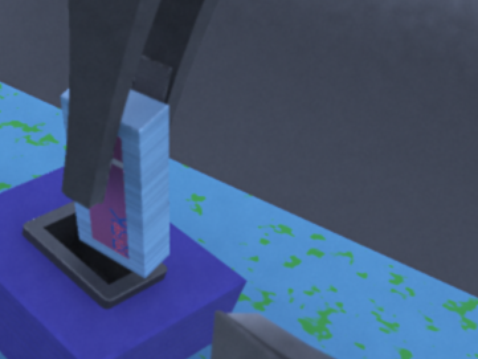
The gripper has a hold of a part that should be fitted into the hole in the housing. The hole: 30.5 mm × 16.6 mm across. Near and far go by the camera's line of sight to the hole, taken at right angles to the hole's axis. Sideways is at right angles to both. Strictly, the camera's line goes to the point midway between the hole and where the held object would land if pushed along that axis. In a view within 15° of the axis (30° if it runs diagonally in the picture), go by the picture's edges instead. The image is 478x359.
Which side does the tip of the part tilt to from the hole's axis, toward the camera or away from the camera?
Away
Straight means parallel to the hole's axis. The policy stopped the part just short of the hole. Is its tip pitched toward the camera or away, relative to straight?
Its tip is pitched away from the camera.
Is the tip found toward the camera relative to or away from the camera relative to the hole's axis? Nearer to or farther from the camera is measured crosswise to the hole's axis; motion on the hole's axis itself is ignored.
Toward
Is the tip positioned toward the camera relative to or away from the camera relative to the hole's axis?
Toward
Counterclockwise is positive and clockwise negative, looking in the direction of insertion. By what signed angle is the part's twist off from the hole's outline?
+7°
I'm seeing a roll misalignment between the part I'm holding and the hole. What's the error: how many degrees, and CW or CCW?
7° CCW
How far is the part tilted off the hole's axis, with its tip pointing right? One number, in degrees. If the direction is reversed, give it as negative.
13
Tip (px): (123, 247)
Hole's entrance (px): (93, 245)
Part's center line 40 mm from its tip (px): (116, 153)
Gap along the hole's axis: 5.0 mm
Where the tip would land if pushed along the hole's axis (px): (119, 259)
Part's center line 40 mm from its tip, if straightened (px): (156, 140)
